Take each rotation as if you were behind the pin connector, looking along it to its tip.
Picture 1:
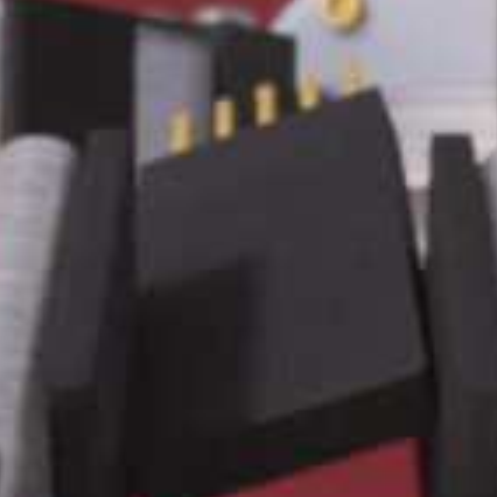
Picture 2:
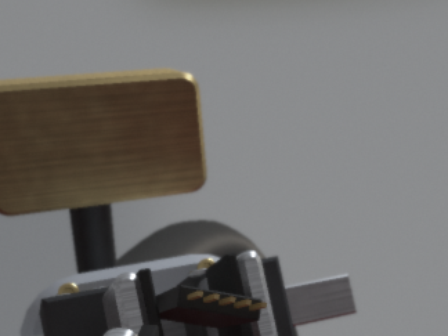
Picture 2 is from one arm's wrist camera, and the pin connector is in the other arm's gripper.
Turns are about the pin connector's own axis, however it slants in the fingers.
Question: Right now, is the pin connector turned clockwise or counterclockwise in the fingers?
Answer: counterclockwise

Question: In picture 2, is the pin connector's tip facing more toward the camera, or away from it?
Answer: toward
